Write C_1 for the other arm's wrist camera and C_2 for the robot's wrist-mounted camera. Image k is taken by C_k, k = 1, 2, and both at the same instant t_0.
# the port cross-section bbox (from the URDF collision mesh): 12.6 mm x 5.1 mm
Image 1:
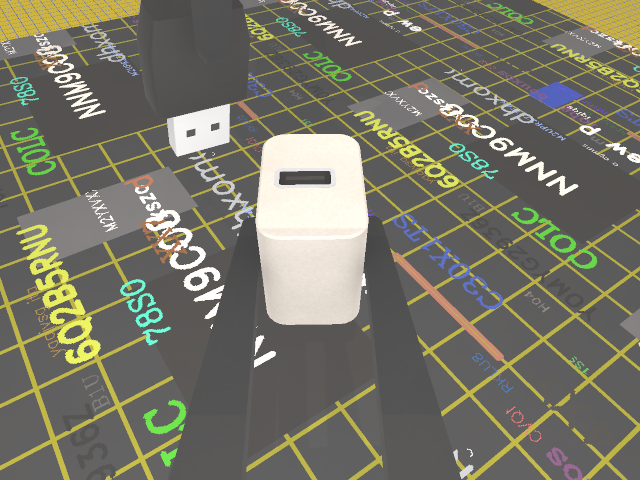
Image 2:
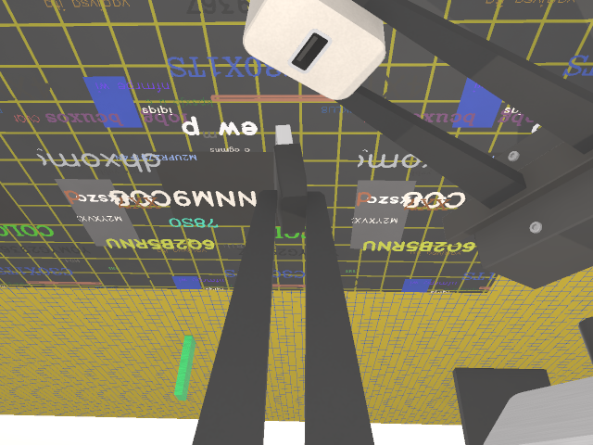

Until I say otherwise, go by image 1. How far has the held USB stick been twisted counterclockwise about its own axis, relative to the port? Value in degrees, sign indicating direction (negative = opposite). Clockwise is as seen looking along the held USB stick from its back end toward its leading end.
30
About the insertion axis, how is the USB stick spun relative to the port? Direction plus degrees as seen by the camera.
CCW 30°
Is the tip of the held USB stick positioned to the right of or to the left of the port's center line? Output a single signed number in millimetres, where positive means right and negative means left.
-23.0
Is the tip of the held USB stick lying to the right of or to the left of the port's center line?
left
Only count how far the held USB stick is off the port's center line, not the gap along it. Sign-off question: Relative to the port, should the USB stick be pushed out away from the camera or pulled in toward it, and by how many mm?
Out away from the camera, 2.2 mm
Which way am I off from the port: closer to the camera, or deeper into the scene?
Closer to the camera.
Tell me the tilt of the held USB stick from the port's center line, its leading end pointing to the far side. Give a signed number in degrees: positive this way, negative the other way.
7
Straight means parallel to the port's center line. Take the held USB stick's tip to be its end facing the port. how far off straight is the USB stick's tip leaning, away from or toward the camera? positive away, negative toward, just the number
+7°
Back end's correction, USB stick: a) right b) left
b
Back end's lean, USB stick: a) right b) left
a
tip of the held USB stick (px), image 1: [199, 143]
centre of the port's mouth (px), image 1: [305, 177]
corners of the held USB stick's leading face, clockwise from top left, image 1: [169, 143], [221, 129], [229, 143], [177, 157]
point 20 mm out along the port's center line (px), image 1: [303, 106]
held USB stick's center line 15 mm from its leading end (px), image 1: [197, 85]
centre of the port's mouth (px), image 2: [309, 52]
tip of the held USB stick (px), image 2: [282, 139]
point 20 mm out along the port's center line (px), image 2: [306, 97]
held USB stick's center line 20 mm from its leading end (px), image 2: [289, 185]
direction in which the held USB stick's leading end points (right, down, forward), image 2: [-0.12, -0.77, 0.62]
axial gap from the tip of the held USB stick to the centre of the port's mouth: 14.5 mm
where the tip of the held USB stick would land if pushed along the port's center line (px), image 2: [285, 108]
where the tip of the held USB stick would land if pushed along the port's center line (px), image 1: [210, 193]
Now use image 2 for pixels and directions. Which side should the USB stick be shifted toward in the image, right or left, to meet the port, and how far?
Right, 6.1 mm
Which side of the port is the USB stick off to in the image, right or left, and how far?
Left, 6.1 mm
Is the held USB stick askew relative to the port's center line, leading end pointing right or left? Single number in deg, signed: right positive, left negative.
-10
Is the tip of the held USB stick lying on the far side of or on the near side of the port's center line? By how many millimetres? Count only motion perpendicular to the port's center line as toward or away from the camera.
22.3 mm to the far side
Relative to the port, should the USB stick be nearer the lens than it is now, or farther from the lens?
Nearer
